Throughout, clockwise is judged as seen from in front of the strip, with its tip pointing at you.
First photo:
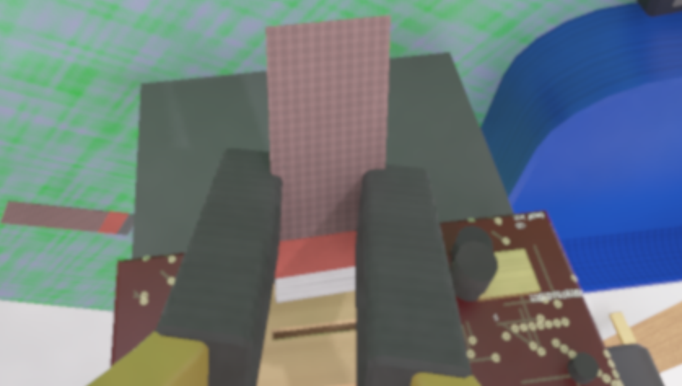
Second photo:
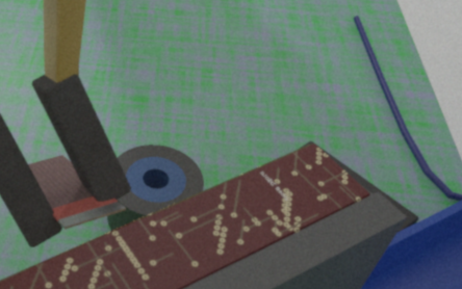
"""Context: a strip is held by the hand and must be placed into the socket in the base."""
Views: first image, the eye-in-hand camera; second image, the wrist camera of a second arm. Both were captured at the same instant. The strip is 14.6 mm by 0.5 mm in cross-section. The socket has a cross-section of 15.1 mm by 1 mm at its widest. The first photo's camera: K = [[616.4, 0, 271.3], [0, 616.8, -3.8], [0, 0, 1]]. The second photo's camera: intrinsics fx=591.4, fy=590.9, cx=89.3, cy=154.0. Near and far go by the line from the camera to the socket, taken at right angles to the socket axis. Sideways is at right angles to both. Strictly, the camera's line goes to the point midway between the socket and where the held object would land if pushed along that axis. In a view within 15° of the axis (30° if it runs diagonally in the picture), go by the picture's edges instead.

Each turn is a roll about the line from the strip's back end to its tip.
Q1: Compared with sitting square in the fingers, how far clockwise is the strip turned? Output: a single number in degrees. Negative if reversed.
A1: +17
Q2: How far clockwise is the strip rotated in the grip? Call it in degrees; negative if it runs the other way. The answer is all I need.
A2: +17
